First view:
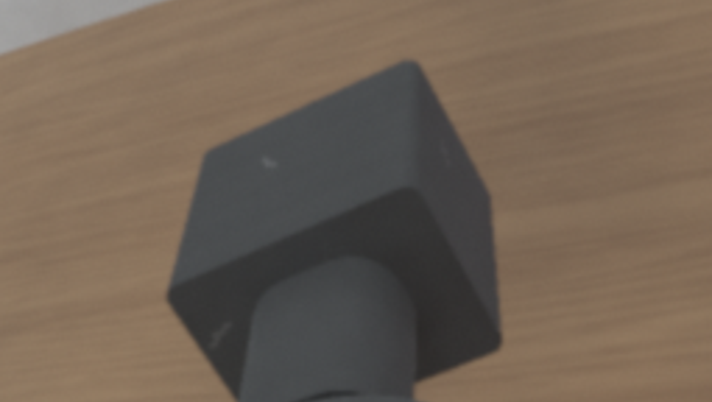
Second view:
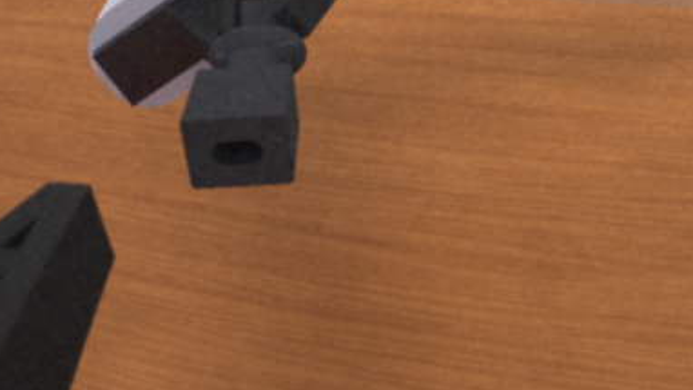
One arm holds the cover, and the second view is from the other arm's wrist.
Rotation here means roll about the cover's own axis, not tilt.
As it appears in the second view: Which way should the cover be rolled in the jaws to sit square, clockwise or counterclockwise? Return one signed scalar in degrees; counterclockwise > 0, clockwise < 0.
+29
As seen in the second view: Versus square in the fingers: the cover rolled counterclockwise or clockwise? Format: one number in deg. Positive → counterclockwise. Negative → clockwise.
-29
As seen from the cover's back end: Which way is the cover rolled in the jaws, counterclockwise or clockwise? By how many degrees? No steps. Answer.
Counterclockwise, 29°
